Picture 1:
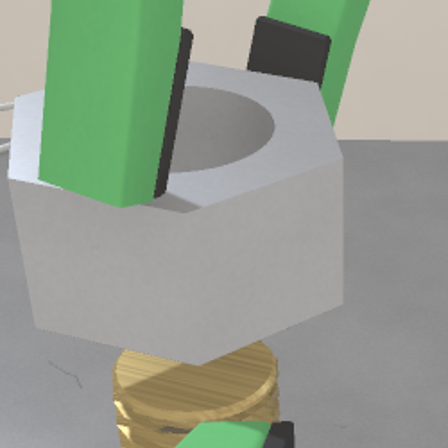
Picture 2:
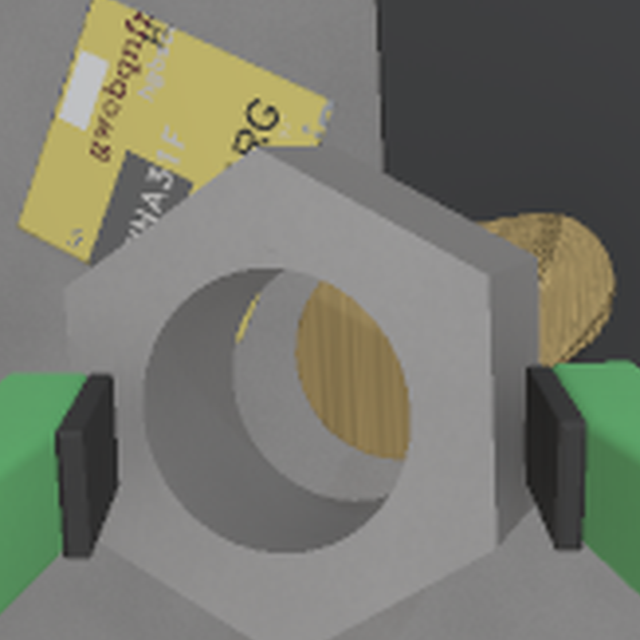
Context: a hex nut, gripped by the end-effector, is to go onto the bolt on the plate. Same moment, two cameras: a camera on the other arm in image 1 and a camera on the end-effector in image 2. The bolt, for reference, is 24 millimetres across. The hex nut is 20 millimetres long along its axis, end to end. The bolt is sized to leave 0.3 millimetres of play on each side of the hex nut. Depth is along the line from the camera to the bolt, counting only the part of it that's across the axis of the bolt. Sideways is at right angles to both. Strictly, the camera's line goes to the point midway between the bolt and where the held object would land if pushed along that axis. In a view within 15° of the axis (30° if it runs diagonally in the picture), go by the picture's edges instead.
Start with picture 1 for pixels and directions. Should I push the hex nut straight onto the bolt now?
Yes. It's lined up and straight, so guide it straight on.
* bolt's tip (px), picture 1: (194, 365)
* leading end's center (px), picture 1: (186, 272)
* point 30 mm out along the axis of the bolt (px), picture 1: (176, 166)
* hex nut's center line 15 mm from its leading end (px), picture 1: (177, 167)
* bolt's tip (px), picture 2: (392, 356)
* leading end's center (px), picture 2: (347, 378)
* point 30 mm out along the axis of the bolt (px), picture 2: (295, 401)
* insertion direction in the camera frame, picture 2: [0.35, -0.20, 0.91]
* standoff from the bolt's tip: 15 mm
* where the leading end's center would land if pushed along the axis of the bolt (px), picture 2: (391, 357)
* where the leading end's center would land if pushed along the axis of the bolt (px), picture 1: (195, 366)
